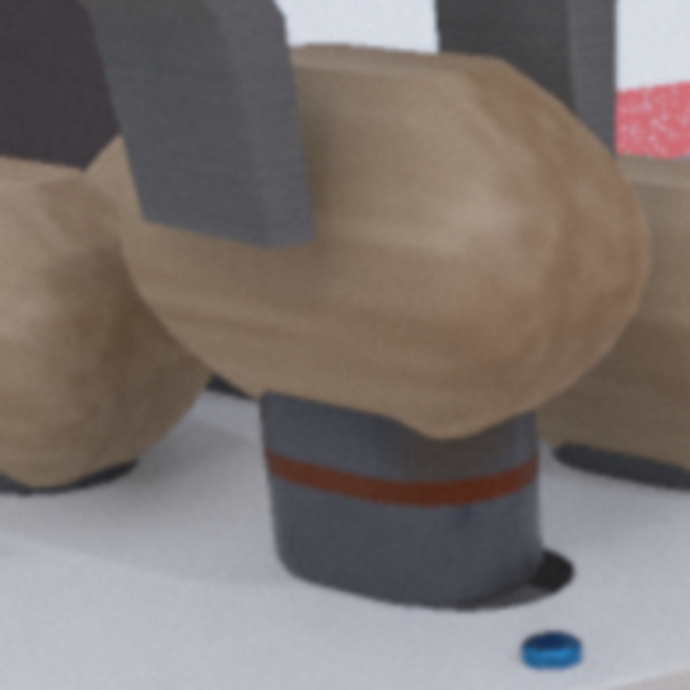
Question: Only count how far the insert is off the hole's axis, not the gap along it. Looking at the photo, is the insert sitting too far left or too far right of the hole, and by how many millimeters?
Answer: Too far left, 3.1 mm
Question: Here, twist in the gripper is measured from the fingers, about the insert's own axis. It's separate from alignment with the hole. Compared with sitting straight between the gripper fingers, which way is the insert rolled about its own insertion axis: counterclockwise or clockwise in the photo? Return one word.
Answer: counterclockwise
